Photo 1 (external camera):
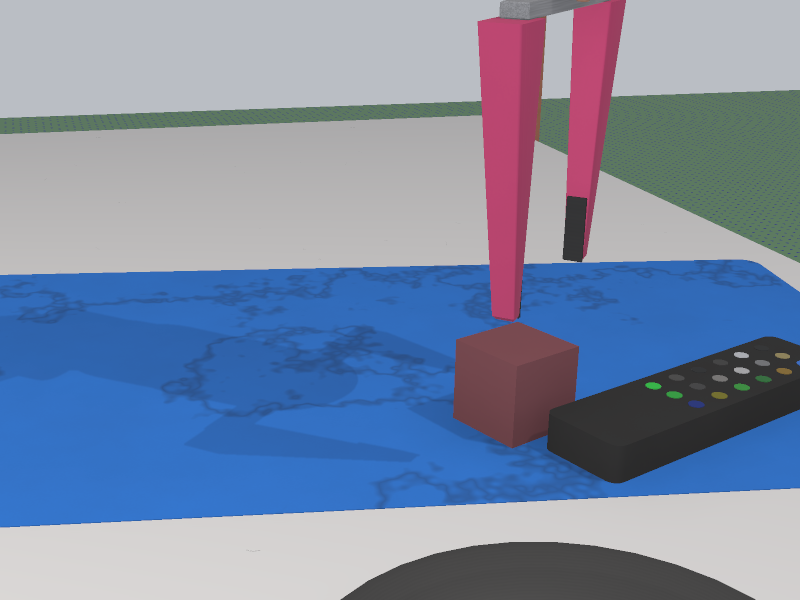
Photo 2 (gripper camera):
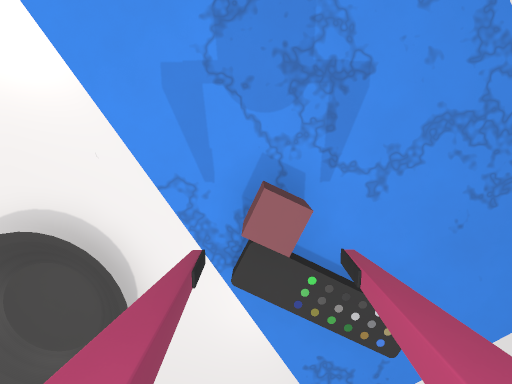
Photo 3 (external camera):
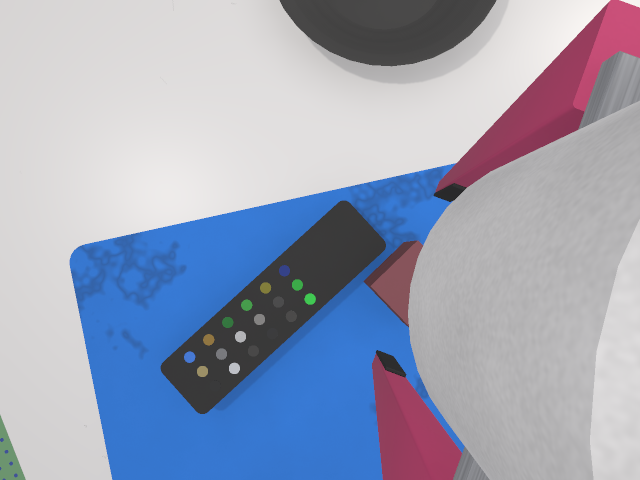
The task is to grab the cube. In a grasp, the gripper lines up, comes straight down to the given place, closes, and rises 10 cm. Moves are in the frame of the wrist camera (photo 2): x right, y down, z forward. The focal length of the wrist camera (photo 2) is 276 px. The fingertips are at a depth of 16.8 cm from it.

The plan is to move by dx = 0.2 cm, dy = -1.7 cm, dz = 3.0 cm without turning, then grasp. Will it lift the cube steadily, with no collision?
Yes

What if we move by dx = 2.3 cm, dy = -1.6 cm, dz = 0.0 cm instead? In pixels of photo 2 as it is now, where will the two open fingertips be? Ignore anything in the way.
(243, 229) and (378, 228)

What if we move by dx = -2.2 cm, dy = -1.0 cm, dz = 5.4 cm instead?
(190, 228) and (292, 228)
